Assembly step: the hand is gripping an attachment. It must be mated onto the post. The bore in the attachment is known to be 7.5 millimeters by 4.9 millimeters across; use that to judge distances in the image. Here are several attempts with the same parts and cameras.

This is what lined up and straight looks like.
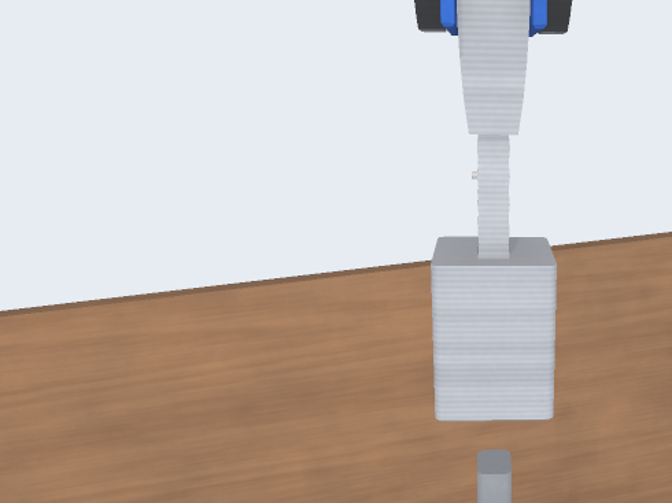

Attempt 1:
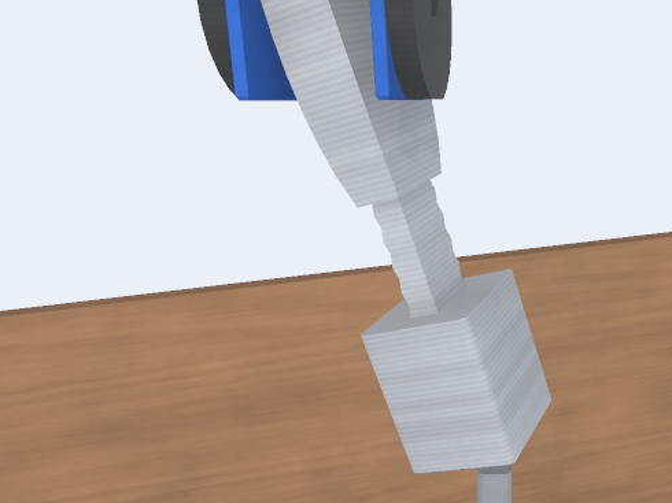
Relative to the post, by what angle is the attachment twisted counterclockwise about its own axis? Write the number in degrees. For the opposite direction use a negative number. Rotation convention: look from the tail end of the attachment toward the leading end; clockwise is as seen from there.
-21.4

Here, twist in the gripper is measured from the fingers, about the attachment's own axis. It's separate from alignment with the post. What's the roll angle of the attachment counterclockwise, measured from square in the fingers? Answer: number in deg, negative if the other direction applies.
-12.8

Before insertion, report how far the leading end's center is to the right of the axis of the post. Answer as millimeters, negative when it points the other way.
-1

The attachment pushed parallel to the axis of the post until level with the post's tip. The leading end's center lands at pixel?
(486, 465)

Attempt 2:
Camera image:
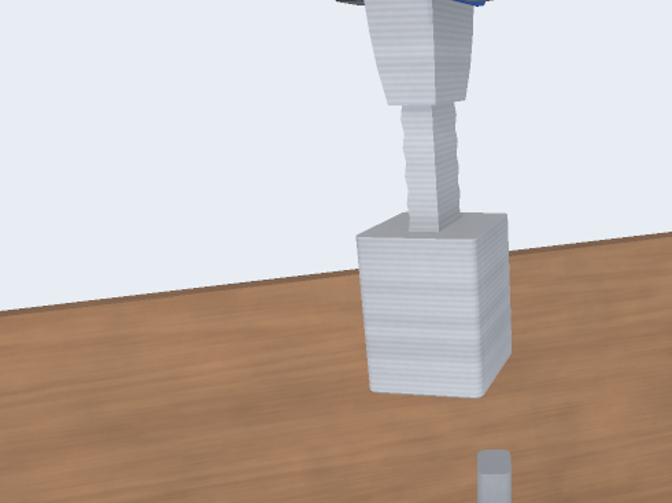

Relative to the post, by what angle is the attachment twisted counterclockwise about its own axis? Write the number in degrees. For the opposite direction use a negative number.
-14.7

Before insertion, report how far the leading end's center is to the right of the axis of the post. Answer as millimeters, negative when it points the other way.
-6

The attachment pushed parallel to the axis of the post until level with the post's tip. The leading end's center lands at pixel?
(447, 459)

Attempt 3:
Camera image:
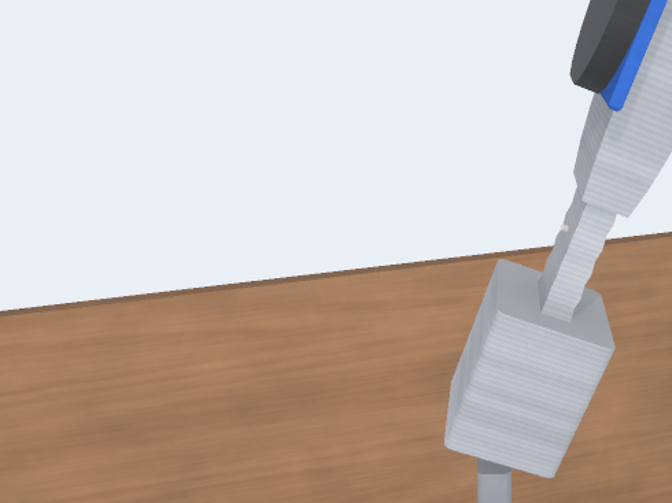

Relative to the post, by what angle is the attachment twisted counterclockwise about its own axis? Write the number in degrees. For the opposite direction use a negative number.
0.0

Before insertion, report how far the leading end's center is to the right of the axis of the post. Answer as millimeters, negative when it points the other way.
1

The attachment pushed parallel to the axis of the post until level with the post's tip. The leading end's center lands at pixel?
(499, 465)
